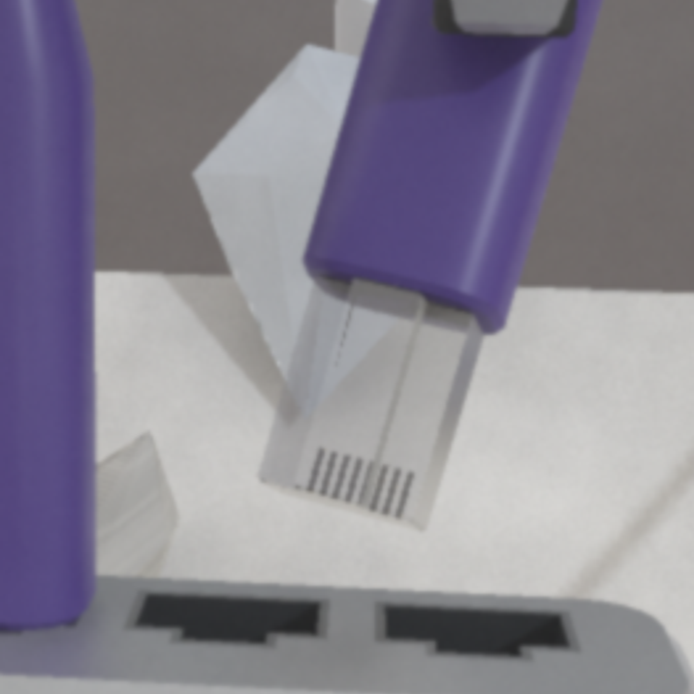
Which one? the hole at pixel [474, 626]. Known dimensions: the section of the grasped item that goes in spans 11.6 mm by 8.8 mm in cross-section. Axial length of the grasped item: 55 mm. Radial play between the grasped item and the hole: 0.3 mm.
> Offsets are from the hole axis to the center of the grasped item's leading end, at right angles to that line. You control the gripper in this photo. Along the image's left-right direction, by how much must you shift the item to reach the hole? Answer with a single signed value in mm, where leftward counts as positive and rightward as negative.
-10 mm

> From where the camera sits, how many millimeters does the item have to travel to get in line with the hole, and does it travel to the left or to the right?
10 mm, to the right

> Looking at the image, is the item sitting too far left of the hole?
Yes

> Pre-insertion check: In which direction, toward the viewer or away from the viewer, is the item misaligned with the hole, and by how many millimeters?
Away from the viewer, 9 mm

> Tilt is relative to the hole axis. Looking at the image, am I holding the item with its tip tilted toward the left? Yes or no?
Yes

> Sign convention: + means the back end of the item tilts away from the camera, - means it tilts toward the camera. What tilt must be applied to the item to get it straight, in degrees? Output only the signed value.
-20
